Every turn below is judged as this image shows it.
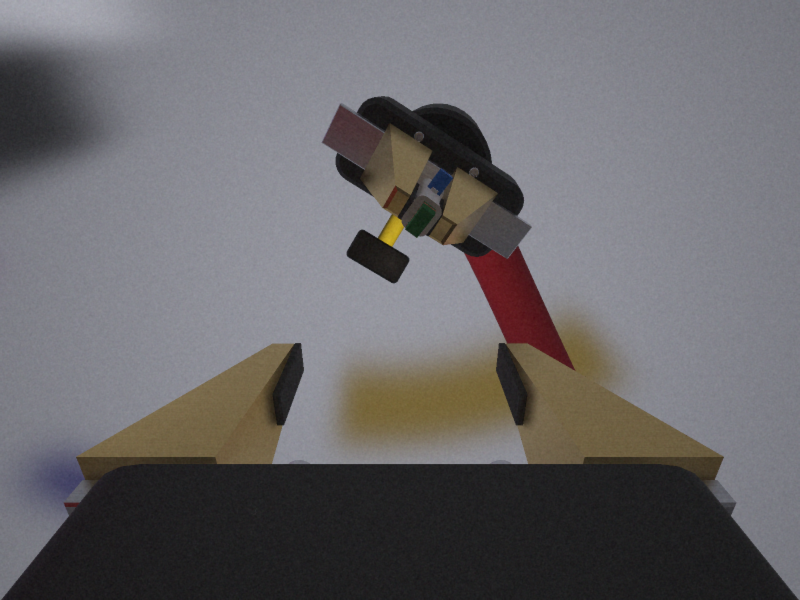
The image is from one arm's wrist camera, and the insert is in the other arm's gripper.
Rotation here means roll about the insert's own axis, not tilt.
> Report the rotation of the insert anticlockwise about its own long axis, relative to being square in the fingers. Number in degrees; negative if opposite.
-5
